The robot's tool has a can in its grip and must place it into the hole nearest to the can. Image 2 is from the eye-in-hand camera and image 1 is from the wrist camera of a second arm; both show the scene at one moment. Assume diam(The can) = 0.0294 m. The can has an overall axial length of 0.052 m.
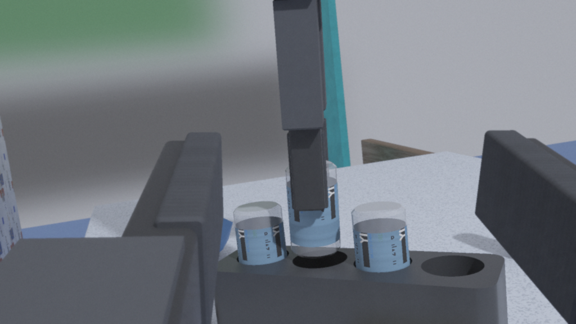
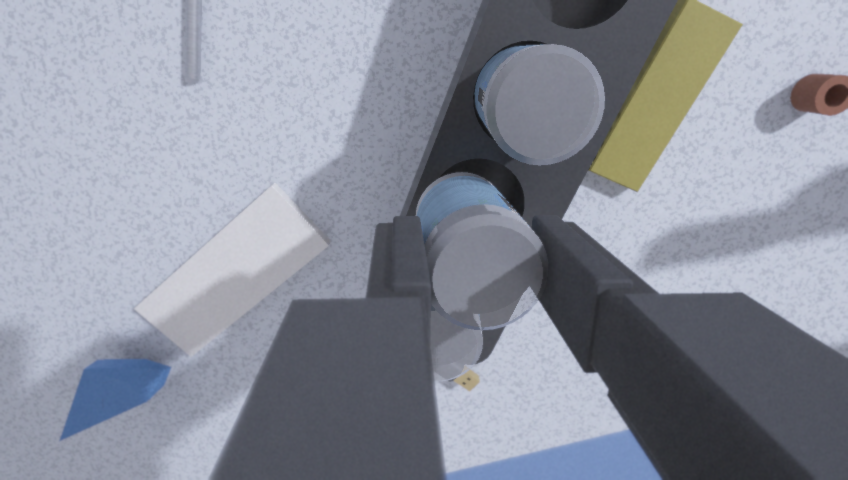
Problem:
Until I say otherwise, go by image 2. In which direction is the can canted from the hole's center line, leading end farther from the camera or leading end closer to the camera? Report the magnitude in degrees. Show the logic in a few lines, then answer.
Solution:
If it were straight, the can would be seen about 19° from end-on
It's seen about 18° from end-on
Its back end leans 19 - 18 = 1° closer to the camera, so its leading end points farther from the camera
Answer: 1° farther
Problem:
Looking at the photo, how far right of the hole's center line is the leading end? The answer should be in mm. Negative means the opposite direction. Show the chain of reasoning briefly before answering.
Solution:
Leading end at [459, 214], hole at [476, 205]
Gap along the axis ≈ 3.8 mm
Pushed straight in, it lands at [459, 211]
Its miss has a component of 18.5 px left
Scale that way ≈ 2.96 px/mm
Offset = 18.5 / 2.96 = 6.2 mm
Answer: -6.2
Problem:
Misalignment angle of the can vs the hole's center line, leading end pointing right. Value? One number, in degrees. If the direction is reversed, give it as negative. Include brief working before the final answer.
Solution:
Leading end at [459, 214]
50 mm back along its center line: [486, 275]
If it were straight, that would be at [468, 283]
The difference has a component of 19.8 px right
At about 4.31 px/mm, that's 19.8 / 4.31 = 4.6 mm
Its back end leans asin(4.6 / 50) = 5° that way, so its leading end points left
Answer: -5
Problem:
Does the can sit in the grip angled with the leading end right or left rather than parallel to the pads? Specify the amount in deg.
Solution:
0°
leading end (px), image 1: [316, 249]
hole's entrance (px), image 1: [319, 258]
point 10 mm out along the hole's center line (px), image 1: [318, 242]
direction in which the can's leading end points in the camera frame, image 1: [0.07, 0.97, 0.24]
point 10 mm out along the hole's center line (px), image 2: [479, 215]
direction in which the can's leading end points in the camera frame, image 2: [-0.05, -0.33, 0.94]
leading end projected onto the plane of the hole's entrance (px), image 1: [316, 255]
